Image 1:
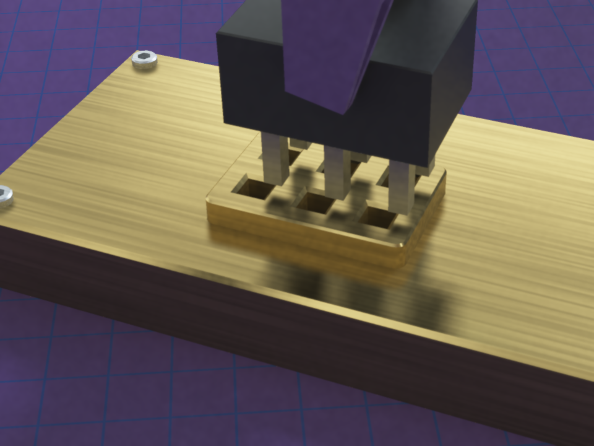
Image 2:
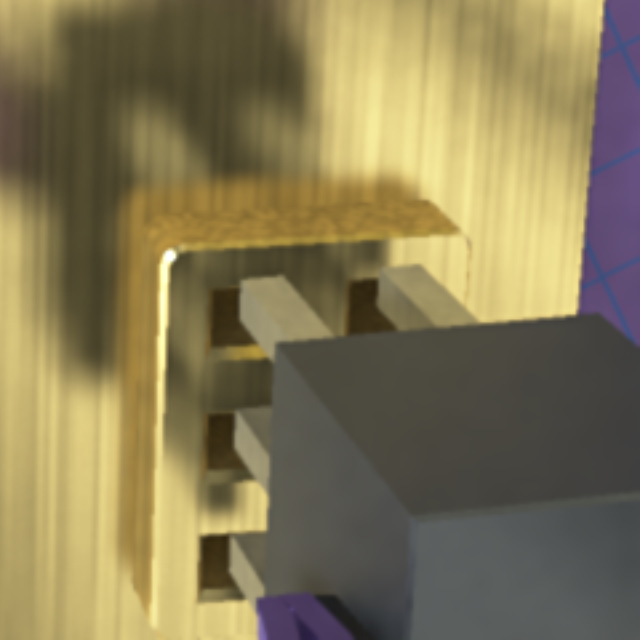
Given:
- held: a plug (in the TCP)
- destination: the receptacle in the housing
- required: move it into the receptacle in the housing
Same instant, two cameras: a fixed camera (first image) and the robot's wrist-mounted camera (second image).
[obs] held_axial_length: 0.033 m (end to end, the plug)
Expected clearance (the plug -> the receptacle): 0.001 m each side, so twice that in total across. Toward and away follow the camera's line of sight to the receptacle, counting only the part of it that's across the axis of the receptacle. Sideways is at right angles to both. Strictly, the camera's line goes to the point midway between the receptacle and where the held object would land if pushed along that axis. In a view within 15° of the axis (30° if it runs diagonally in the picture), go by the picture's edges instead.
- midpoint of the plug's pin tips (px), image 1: (349, 174)
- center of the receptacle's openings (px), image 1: (327, 182)
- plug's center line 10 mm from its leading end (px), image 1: (349, 129)
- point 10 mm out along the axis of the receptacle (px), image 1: (327, 137)
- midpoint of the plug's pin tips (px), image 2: (323, 419)
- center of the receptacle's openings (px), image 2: (309, 442)
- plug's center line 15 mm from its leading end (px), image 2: (424, 548)
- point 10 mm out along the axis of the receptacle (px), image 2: (365, 524)
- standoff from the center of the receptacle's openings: 0.3 cm
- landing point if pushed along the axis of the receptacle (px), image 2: (309, 398)
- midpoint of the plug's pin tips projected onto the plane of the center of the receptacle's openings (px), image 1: (349, 186)
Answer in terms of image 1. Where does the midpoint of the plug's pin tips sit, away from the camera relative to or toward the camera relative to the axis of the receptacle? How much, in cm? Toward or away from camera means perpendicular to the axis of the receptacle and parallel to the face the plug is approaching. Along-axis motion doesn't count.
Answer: 0.1 cm toward
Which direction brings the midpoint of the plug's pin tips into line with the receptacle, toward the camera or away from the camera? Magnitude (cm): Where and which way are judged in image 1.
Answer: 0.1 cm away
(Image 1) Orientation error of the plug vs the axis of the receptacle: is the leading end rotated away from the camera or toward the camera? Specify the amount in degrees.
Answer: 3° away
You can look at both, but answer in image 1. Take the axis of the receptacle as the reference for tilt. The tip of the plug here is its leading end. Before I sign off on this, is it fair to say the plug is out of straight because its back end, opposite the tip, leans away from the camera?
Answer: No
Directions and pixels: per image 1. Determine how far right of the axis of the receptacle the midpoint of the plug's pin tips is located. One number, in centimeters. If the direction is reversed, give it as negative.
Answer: 0.4
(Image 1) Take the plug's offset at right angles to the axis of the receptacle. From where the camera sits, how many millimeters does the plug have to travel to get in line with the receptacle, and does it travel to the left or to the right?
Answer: 4 mm, to the left
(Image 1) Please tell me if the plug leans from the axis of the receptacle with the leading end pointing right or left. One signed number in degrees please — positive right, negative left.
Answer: 1
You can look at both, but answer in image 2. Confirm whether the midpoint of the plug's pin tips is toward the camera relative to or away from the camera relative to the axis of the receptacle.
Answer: toward
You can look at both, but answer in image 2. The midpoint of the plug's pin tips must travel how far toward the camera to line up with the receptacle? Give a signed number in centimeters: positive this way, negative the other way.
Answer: -0.4
